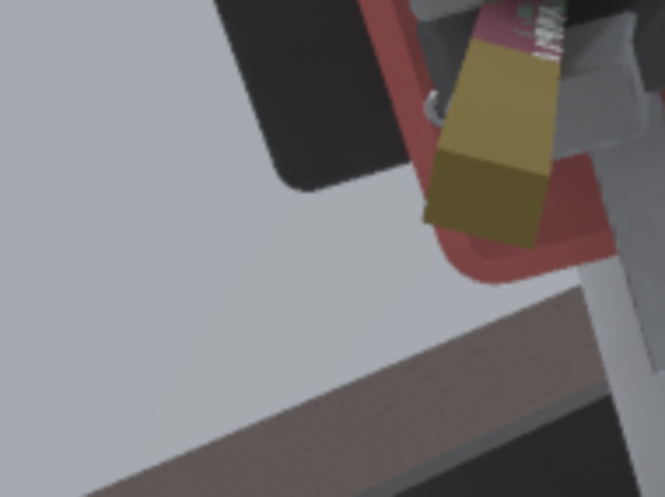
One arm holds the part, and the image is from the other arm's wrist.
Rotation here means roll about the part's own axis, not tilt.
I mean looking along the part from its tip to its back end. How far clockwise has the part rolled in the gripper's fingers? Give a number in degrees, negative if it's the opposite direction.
29
